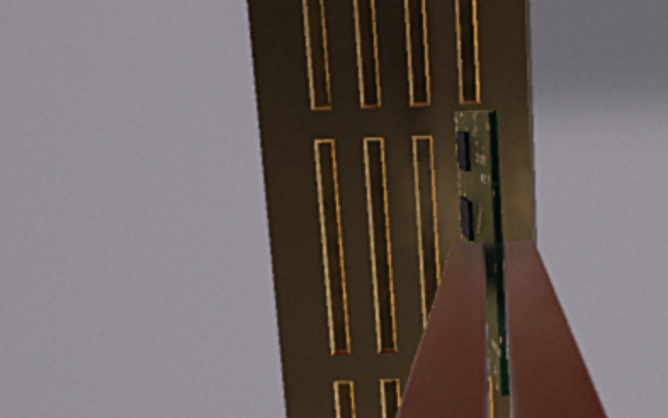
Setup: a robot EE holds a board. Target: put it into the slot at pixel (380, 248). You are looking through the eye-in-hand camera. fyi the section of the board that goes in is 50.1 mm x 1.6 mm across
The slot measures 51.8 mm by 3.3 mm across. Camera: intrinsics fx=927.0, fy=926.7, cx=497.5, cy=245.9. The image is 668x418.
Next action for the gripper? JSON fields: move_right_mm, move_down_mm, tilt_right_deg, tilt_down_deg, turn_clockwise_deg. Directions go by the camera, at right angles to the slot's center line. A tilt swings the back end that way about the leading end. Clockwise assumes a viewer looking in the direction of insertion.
{"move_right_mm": -20.3, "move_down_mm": 8.5, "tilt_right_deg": -8, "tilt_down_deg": 4, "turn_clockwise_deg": 0}
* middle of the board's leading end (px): (463, 222)
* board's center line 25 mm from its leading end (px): (478, 237)
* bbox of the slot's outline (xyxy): [366, 140, 394, 350]
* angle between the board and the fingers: 18 degrees
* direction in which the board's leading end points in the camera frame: [-0.16, -0.14, 0.98]

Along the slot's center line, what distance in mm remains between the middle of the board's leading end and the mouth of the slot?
Hard to tell when looking along the axis: about 0 to 22 mm. A look from the side would help.
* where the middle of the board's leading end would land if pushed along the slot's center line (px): (464, 213)
